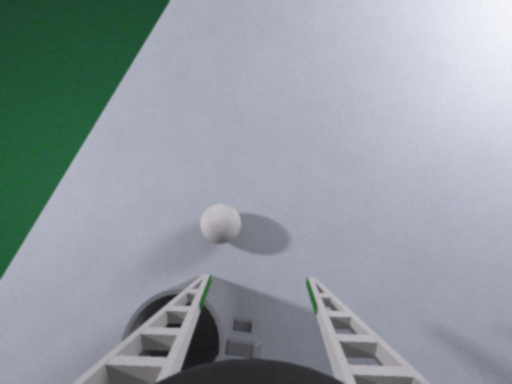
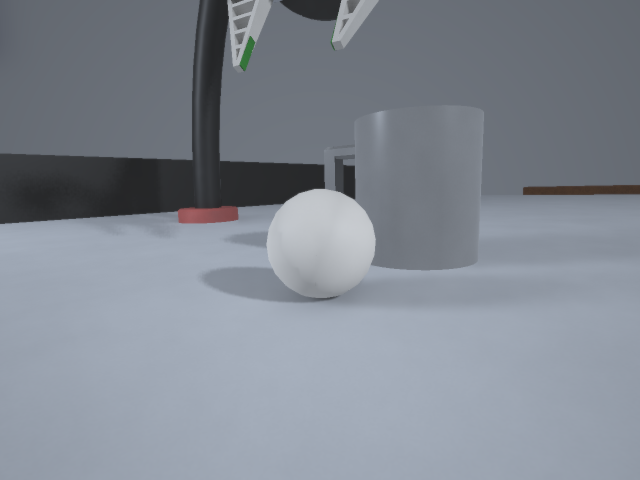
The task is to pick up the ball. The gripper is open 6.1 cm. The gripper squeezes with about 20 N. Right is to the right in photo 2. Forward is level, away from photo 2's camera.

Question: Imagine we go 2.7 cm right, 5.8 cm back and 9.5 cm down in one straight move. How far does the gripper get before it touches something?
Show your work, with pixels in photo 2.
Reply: Path of the gripper's tip: (284, 58) to (340, 235)
Height above the table: 12.1 cm to 2.6 cm
After 9.8 cm, the body of the gripper hits the mug at (361, 121).
Answer: About 9.8 cm
